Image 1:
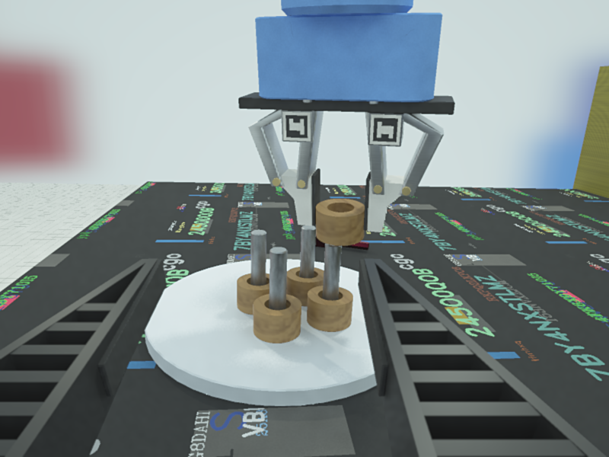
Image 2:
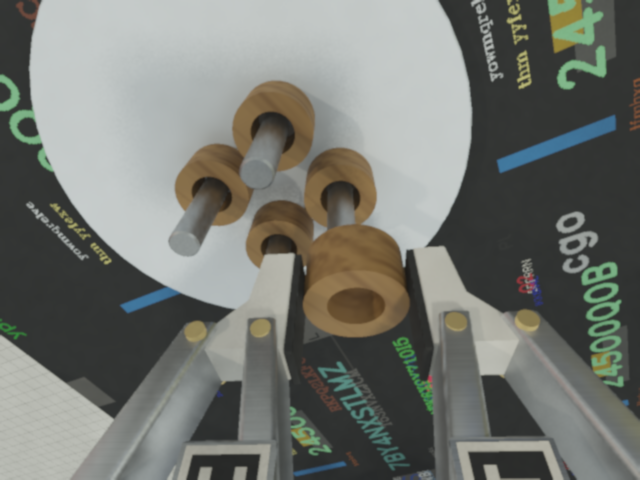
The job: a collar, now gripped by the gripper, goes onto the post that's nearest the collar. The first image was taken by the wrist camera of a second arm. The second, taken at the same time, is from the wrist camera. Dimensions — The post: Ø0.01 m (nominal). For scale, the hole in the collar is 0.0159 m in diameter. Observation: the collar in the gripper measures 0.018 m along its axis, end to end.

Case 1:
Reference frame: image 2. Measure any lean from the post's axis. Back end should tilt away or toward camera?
toward
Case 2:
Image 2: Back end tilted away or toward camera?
away
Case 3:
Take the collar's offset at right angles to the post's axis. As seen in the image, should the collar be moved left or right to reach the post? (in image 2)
Left
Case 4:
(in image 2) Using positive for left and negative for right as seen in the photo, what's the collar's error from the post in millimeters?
-3.6 mm
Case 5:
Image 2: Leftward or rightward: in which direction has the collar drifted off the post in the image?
Rightward
